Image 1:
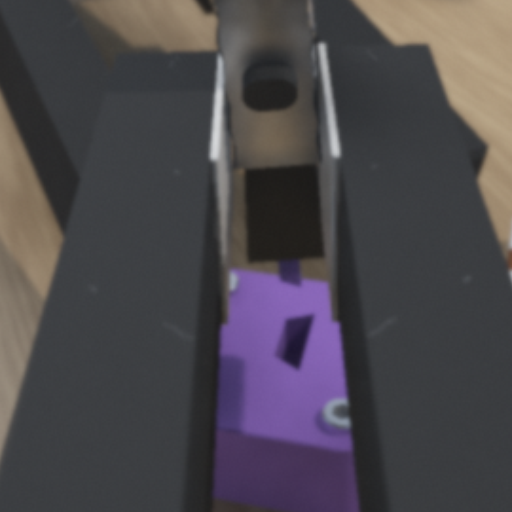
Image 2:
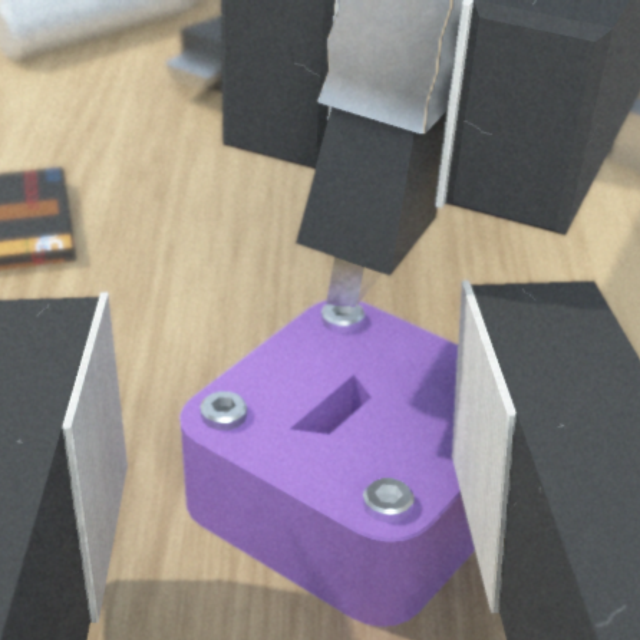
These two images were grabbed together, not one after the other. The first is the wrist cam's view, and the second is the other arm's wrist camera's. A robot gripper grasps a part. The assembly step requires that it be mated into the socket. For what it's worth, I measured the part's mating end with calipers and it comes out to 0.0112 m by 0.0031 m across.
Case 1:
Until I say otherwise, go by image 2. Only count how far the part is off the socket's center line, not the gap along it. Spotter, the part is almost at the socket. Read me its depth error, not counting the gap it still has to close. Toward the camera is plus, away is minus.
-2 mm

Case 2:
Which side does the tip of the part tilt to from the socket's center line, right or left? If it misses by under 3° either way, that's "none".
left

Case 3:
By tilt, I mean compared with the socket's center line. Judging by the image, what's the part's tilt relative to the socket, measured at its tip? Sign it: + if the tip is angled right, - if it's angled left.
-7°

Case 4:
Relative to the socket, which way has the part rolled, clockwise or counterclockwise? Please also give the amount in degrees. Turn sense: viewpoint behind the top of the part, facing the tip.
counterclockwise, 13°

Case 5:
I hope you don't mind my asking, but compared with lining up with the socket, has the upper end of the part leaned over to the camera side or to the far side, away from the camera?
Far side

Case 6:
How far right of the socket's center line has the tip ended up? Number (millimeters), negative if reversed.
2

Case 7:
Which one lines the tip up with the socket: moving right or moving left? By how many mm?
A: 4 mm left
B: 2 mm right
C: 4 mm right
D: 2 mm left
D

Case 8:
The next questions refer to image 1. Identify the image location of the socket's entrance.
(293, 339)

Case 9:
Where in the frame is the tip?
(289, 262)

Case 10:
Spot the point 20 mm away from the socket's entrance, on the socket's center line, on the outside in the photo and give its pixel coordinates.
(295, 236)

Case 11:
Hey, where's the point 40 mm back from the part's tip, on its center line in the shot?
(265, 24)

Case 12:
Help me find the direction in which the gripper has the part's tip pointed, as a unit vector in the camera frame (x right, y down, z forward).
[0.10, 0.79, 0.60]

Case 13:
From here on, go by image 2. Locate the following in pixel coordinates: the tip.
(356, 287)

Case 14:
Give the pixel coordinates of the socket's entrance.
(336, 408)

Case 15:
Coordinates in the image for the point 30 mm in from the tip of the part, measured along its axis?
(407, 32)

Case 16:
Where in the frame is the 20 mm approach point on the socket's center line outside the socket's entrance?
(343, 273)

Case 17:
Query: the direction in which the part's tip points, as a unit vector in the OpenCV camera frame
[-0.11, 0.77, 0.62]

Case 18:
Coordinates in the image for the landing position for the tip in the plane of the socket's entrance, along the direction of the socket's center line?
(350, 399)

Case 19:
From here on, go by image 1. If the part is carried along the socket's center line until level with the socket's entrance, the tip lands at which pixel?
(288, 348)

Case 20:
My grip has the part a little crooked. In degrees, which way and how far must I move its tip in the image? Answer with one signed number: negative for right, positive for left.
5°

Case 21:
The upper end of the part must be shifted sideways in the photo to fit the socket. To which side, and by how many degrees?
Right, 5°
